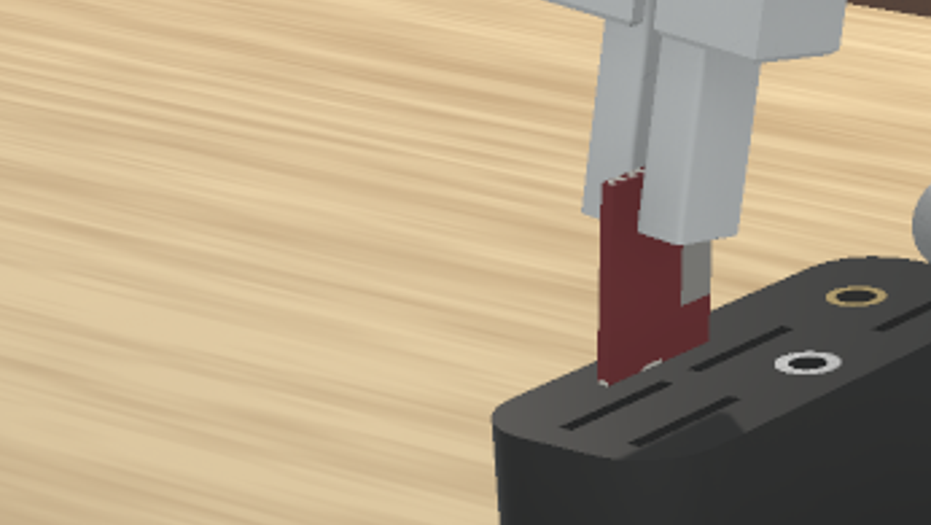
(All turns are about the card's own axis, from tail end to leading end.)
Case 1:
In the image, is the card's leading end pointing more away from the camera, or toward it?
away
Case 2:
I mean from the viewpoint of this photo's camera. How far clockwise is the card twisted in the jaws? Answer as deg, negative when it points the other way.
0.0
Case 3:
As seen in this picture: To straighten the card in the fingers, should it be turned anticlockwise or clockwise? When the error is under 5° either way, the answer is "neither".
neither
